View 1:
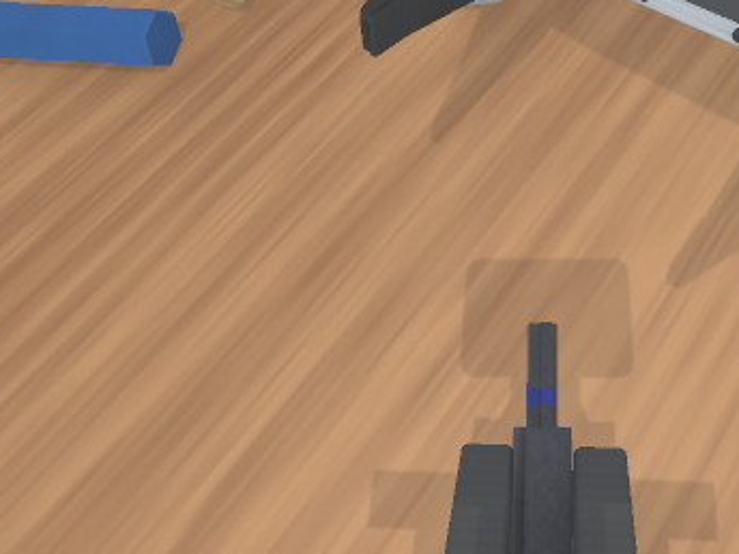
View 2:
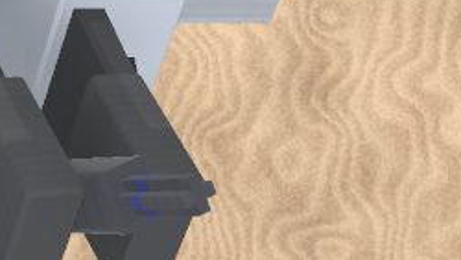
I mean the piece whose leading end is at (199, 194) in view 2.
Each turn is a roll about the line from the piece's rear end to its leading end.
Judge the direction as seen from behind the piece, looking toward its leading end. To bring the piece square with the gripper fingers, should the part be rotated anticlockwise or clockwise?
anticlockwise
